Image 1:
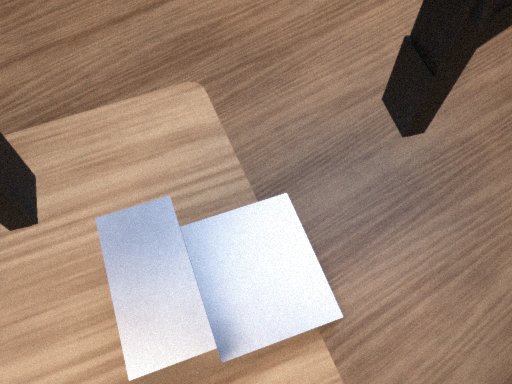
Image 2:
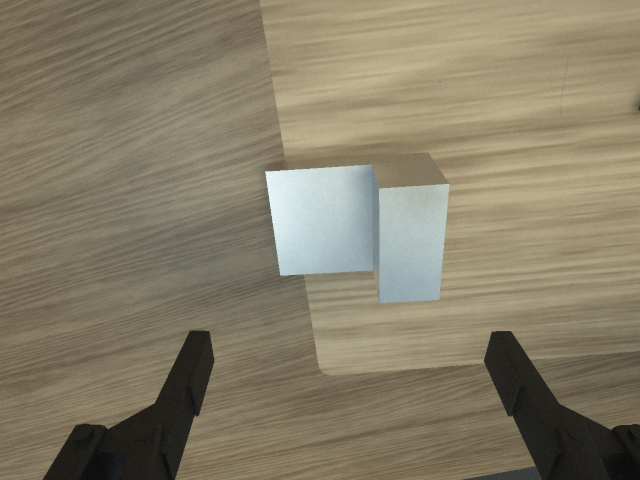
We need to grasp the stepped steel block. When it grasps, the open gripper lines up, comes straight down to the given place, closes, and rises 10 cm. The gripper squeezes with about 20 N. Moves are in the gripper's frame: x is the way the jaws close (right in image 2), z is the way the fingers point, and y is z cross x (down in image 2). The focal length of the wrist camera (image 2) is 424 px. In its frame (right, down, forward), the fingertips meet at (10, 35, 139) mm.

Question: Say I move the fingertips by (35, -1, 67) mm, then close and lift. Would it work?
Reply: Yes.
